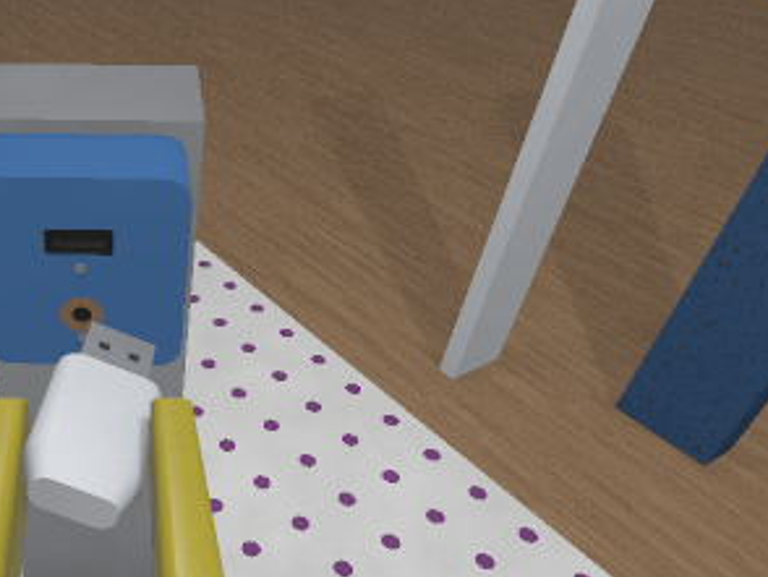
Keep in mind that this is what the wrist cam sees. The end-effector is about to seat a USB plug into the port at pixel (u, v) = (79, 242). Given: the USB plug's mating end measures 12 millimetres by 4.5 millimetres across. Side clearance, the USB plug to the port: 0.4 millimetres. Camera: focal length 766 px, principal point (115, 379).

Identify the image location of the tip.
(120, 342)

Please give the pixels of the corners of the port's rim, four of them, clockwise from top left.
(43, 229), (114, 230), (114, 255), (44, 254)

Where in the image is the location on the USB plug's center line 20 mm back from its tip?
(98, 415)

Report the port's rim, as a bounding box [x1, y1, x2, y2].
[43, 229, 114, 255]

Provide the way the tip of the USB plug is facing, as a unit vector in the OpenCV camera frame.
[0.17, -0.60, 0.78]

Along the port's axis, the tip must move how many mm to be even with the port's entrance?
16.0 mm

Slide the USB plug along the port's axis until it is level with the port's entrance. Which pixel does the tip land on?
(122, 289)

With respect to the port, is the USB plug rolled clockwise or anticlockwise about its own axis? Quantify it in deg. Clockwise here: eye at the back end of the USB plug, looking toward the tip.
19° clockwise

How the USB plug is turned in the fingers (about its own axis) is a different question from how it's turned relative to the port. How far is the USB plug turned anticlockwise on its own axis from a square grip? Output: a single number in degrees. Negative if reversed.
-19

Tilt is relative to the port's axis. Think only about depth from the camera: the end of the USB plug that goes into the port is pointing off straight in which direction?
Away from the camera

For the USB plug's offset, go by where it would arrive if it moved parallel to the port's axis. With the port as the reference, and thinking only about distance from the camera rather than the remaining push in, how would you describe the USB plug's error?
Further from the camera than the target

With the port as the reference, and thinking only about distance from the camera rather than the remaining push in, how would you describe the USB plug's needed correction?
Closer to the camera

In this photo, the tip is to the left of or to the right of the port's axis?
Right

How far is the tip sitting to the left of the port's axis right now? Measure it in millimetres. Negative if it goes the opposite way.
-8.7
